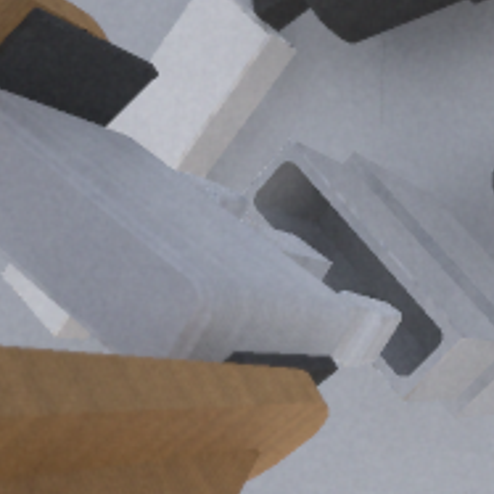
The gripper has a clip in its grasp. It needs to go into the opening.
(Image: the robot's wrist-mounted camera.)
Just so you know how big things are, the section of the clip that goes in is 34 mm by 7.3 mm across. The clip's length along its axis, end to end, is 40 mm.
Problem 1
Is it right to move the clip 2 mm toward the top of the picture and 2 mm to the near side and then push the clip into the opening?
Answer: No. Turn the clip 12° clockwise, as seen from its rear end. Then make that move, and guide it straight in.
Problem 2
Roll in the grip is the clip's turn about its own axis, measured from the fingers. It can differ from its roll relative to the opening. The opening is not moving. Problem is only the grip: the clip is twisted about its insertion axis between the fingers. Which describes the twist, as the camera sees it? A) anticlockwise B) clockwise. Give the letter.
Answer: A
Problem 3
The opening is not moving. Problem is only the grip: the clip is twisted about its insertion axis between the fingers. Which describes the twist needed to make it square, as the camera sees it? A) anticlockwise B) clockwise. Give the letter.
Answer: B
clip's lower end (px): (301, 273)
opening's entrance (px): (344, 265)
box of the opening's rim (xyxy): [249, 155, 447, 382]
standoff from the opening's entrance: 7 mm
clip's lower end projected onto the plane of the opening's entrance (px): (328, 279)
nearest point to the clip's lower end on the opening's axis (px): (317, 258)
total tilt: 1°
